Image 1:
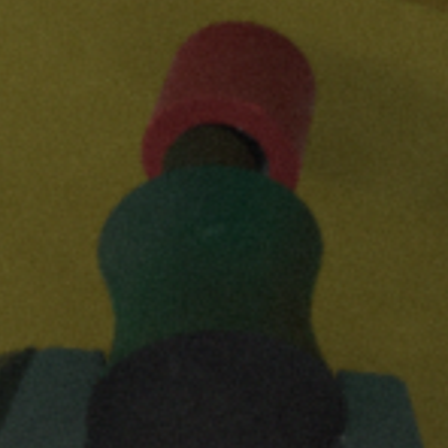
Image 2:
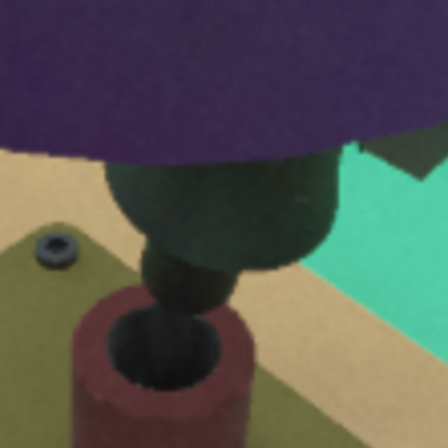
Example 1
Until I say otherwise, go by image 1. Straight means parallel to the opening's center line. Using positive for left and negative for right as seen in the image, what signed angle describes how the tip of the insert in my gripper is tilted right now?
11°
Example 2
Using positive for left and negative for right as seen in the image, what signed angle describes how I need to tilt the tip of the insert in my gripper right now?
-11°
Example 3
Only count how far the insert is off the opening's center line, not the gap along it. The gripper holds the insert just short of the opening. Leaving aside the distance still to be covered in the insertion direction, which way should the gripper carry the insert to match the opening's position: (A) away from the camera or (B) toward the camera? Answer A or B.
A
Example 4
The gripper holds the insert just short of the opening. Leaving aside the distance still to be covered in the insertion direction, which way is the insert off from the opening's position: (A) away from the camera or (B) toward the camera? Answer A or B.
B
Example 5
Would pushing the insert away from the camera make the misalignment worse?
No
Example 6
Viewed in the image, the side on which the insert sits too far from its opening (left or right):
Left
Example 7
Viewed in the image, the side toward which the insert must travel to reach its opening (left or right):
Right
